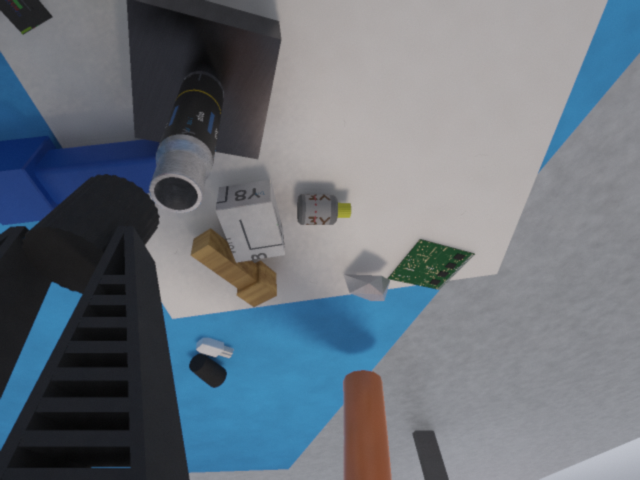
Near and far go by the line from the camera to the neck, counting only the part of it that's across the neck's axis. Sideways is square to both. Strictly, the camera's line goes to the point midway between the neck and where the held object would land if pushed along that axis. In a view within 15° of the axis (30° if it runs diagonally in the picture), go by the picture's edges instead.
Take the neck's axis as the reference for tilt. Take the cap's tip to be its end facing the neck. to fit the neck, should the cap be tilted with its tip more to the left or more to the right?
left
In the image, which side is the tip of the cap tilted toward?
Right
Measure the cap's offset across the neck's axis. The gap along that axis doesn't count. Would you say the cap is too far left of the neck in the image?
Yes
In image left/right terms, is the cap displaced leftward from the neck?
Yes
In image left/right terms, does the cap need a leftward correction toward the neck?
No
